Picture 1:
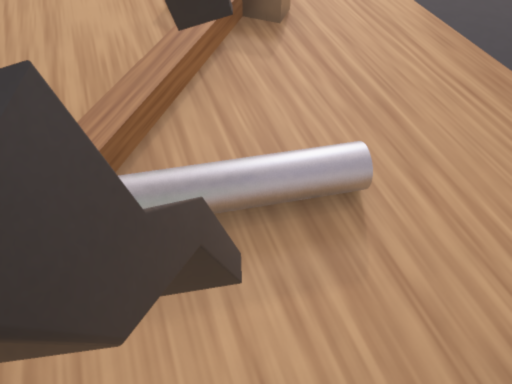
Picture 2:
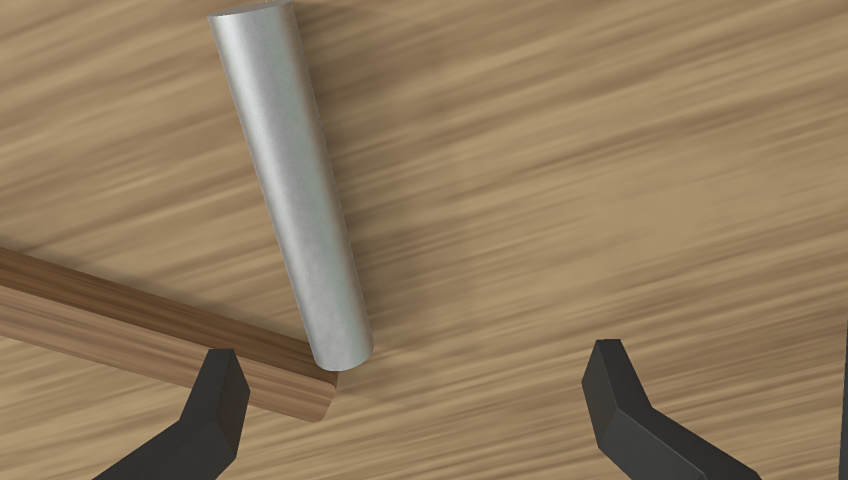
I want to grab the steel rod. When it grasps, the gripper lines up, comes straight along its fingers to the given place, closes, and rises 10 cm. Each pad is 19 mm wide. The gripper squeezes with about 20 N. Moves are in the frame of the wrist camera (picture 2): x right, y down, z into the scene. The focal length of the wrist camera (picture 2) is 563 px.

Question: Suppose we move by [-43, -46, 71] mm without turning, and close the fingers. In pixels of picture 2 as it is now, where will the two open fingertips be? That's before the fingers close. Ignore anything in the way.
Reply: [188, 204] and [419, 199]

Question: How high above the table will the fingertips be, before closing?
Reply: 12 mm

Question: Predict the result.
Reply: It's held firmly, and lifts cleanly.

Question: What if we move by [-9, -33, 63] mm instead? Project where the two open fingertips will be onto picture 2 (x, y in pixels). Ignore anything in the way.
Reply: [273, 239] and [512, 234]

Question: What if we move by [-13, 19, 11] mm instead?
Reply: [207, 431] and [528, 422]
